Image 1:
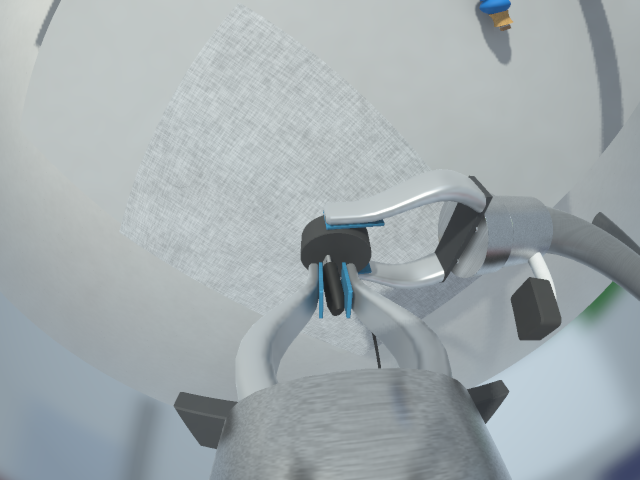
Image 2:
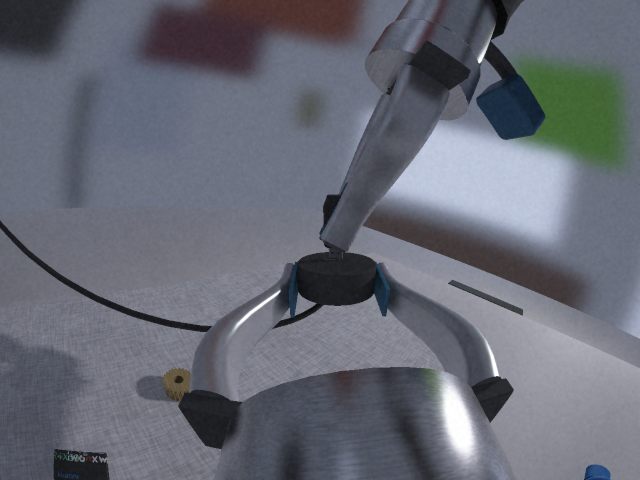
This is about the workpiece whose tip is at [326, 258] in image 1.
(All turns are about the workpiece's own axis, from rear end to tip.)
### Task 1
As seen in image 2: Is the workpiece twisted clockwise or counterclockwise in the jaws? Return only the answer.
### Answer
clockwise
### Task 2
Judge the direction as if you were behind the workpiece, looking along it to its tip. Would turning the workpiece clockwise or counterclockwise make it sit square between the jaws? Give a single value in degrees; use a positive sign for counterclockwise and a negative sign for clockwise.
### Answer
18.3
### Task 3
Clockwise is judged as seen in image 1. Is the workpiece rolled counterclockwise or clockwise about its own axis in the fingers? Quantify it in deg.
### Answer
clockwise, 18.3 deg
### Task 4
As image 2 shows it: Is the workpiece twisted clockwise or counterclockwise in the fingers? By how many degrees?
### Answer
clockwise, 18.3 deg
